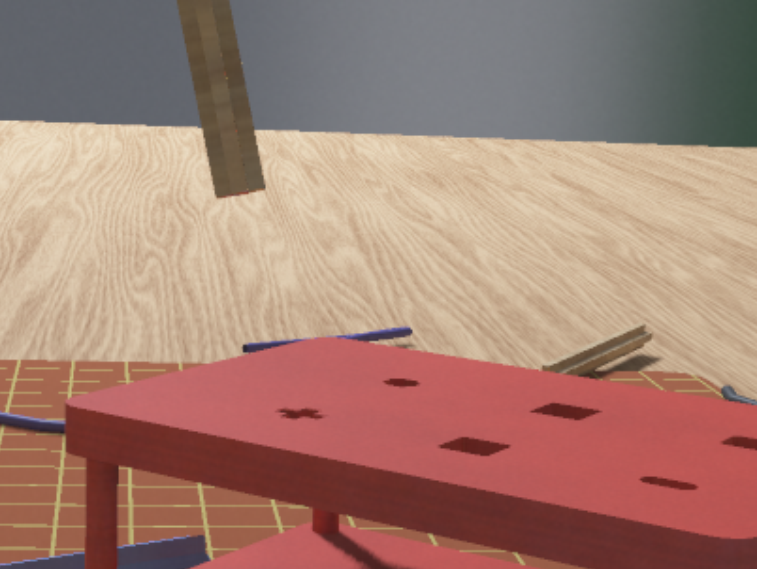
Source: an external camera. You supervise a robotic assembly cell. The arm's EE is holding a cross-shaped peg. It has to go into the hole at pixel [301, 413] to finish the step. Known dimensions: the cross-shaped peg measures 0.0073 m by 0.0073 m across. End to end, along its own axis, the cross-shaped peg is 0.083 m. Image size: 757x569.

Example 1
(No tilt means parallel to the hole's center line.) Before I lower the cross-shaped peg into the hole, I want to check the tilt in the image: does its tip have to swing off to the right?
No

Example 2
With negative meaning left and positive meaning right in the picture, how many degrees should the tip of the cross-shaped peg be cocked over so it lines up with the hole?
-13°

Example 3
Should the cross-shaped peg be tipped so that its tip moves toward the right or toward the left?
Its tip should move toward the left.

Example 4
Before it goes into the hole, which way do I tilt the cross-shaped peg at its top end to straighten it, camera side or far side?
Camera side

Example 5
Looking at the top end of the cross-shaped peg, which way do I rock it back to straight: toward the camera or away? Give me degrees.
Toward the camera, 9°

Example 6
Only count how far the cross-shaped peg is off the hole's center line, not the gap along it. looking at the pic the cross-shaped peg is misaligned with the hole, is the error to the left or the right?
to the left

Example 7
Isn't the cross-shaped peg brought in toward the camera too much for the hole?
Yes

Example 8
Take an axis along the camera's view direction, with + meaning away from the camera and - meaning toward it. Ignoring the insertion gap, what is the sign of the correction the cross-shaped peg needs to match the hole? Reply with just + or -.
+
